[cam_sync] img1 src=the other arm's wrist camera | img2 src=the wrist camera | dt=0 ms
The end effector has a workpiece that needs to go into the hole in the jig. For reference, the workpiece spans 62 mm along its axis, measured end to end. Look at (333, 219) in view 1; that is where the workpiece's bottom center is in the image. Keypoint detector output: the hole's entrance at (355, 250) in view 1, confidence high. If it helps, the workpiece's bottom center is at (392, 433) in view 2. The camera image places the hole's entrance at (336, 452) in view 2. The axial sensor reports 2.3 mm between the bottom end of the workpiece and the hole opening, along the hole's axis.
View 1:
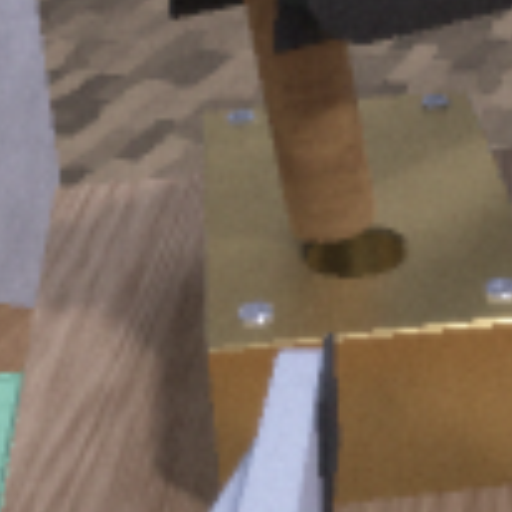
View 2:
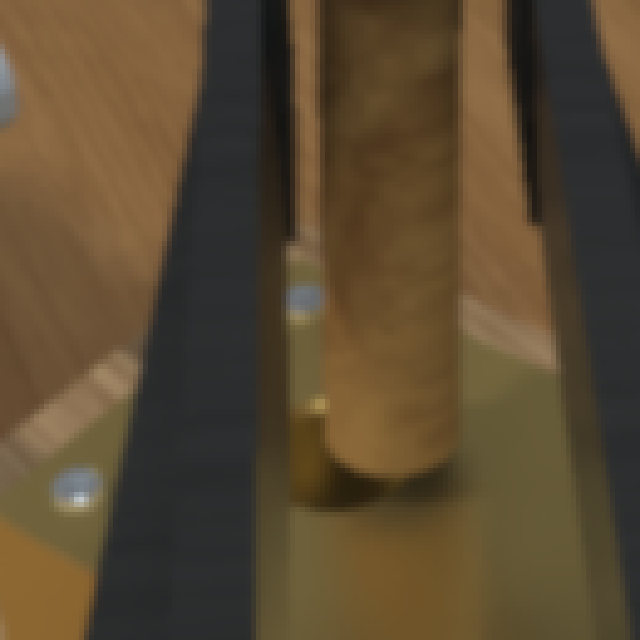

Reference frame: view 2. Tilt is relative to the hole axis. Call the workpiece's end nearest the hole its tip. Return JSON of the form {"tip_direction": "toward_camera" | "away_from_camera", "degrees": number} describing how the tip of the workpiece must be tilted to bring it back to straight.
{"tip_direction": "away_from_camera", "degrees": 5}
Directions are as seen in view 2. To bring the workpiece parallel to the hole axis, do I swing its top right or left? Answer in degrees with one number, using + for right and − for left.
-4
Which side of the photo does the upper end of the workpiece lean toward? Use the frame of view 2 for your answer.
The right.
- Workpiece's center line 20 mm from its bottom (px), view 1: (305, 71)
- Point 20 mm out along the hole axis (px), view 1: (347, 97)
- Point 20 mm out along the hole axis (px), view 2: (318, 249)
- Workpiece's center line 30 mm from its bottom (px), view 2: (389, 97)
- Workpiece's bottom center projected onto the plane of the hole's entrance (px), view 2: (393, 456)
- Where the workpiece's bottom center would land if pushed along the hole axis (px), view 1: (334, 236)
